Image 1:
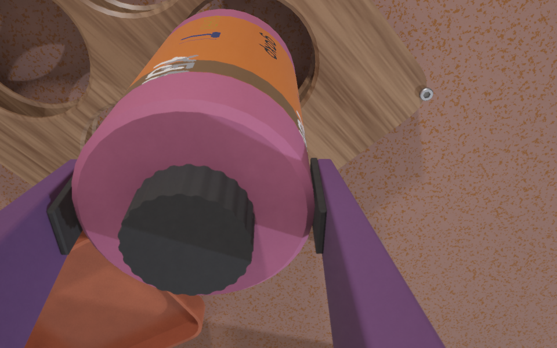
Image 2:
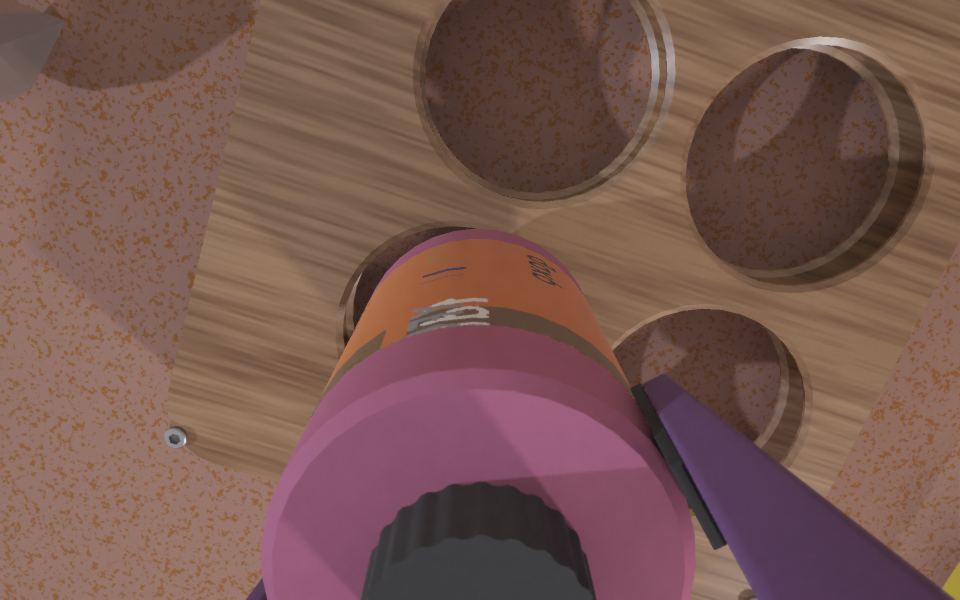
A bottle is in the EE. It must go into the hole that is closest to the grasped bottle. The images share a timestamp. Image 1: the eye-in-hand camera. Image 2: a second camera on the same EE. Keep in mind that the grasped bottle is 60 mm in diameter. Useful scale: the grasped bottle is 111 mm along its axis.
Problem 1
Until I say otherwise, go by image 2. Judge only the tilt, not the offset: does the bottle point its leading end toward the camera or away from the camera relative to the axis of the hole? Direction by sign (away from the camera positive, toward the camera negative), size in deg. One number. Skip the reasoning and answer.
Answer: 0

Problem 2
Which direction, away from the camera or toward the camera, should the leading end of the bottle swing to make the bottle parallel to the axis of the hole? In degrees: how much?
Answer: 0°

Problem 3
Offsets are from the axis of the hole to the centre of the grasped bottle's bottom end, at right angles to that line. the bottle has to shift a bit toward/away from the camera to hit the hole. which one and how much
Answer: away, 5 mm

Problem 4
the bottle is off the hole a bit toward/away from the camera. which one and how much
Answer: toward, 5 mm

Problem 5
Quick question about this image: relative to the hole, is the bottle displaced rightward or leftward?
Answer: It's displaced rightward.
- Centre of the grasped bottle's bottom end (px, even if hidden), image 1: [227, 79]
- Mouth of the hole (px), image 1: [247, 65]
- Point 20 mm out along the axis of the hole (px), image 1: [245, 80]
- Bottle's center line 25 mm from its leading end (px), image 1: [222, 100]
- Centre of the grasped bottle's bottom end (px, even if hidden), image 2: [478, 339]
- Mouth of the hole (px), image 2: [454, 338]
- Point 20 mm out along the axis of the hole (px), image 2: [452, 363]
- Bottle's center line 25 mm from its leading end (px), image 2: [478, 375]
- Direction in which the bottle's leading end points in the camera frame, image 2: [0.00, -0.28, 0.96]
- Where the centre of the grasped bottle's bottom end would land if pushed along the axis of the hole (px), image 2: [477, 322]
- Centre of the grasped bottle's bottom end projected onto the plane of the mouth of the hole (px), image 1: [230, 68]
